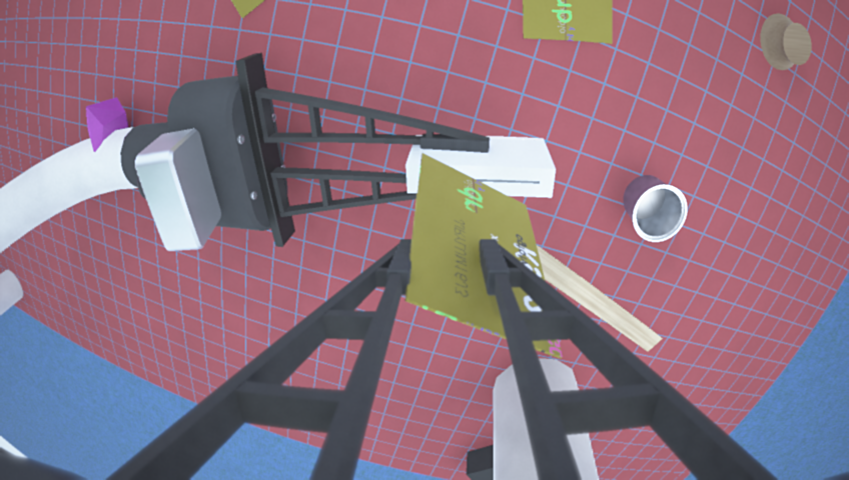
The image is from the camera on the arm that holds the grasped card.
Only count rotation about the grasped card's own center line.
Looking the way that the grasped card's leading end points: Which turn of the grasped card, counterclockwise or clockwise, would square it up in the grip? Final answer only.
counterclockwise
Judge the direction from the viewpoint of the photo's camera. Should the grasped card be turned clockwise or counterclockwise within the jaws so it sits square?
counterclockwise
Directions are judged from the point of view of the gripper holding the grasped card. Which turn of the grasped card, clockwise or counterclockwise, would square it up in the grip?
counterclockwise
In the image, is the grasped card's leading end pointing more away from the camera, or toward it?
away
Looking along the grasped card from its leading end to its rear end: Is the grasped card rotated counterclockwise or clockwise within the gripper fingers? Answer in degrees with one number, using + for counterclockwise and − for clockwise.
29.8
